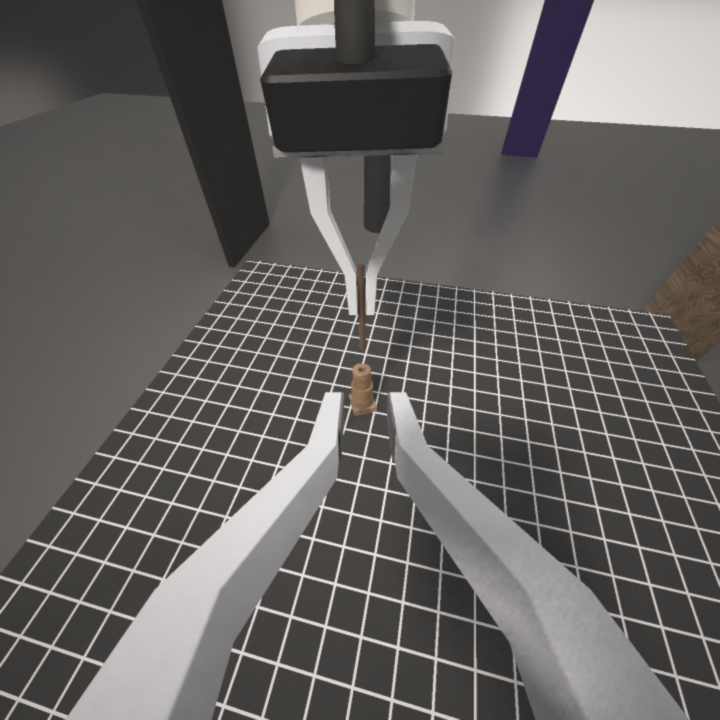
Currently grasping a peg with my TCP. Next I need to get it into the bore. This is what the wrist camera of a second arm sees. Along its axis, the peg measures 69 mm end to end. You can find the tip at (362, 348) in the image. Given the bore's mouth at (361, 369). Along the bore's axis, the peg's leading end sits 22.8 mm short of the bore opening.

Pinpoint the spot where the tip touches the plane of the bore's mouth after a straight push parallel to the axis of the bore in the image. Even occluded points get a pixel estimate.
(363, 368)
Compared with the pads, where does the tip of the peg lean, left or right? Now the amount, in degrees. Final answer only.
0 degrees
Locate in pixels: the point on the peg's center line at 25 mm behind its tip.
(362, 321)
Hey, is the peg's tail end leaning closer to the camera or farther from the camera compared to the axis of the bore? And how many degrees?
4 degrees farther
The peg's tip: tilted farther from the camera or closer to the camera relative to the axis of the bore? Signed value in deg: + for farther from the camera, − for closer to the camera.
-4
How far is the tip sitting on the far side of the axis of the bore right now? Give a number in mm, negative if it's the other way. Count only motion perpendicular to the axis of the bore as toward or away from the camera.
0
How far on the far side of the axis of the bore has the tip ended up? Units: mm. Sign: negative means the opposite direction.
0
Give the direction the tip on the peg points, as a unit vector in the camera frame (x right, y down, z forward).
[0.03, 0.78, 0.62]
